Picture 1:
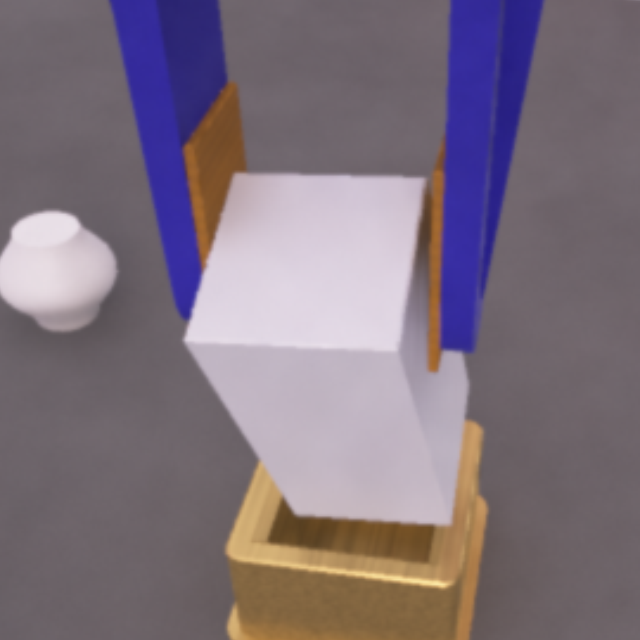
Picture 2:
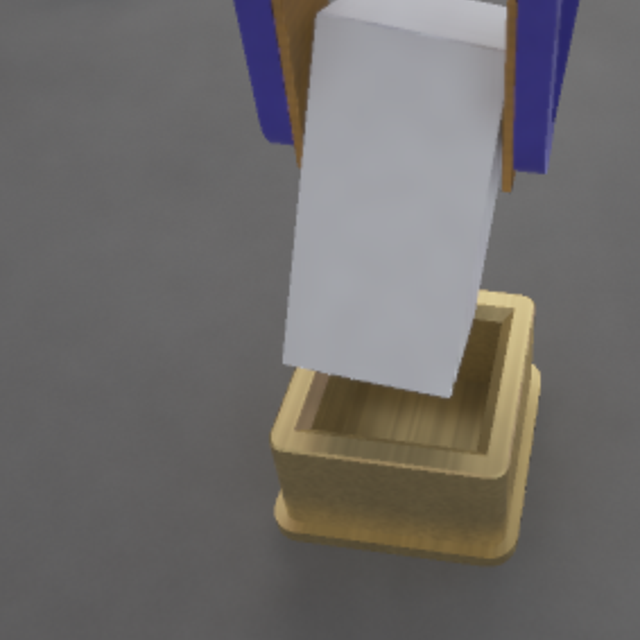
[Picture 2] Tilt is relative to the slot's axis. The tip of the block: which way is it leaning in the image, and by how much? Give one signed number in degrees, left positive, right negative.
11°
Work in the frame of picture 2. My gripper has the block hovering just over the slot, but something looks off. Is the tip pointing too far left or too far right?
Too far left.
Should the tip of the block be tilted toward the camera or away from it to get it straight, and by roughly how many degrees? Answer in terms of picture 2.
Away from the camera, 17°
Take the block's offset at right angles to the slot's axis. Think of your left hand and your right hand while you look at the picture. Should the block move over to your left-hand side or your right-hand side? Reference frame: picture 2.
It should move over to the right-hand side.
